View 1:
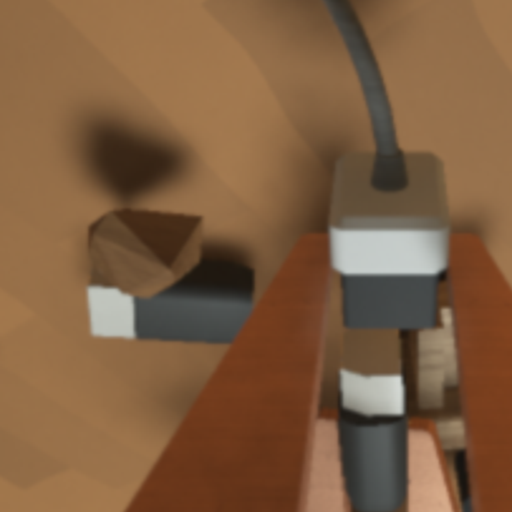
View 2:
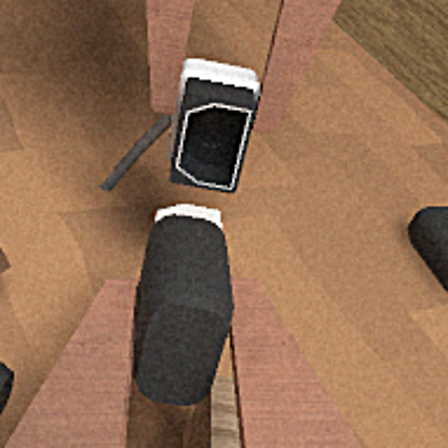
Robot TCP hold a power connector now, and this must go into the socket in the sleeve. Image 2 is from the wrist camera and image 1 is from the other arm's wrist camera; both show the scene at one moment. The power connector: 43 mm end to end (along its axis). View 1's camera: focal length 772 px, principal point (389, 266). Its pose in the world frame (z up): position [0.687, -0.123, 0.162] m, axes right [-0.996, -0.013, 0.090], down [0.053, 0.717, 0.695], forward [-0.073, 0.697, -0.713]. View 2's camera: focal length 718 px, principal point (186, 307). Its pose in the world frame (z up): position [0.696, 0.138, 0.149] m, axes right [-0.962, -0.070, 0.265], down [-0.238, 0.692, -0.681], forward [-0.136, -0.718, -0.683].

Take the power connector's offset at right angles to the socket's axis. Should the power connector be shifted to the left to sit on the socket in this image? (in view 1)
No
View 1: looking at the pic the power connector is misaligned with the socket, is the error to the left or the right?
to the left
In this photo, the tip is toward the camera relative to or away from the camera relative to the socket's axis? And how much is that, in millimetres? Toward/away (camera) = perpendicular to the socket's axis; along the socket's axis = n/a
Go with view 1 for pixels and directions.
12.7 mm away
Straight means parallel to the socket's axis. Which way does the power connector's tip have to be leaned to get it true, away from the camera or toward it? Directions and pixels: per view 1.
Toward
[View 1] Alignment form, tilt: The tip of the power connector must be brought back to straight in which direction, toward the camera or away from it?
The tip must be brought back 4° toward the camera.
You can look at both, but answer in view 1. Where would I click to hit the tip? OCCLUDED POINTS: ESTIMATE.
(370, 348)
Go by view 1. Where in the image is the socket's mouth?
(389, 289)
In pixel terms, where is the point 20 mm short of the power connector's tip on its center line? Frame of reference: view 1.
(373, 414)
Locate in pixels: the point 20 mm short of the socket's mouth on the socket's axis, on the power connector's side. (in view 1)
(389, 364)
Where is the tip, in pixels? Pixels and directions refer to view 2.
(180, 243)
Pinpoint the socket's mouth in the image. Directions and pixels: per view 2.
(211, 145)
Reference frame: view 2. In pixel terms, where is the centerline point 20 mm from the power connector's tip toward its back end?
(180, 289)
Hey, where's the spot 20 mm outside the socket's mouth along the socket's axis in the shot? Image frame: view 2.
(211, 182)
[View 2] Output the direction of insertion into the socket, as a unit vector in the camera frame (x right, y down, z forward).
[0.03, -0.59, 0.81]
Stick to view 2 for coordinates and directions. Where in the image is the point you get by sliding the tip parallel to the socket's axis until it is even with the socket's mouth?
(184, 188)
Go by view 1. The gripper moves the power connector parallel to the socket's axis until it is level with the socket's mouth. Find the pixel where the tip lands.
(368, 252)
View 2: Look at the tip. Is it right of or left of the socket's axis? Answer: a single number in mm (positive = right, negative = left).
-6.2
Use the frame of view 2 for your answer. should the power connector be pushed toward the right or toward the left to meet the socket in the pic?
toward the right
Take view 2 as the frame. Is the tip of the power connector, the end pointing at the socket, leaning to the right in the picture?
No
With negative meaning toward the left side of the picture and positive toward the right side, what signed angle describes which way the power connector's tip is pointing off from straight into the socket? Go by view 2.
-2°
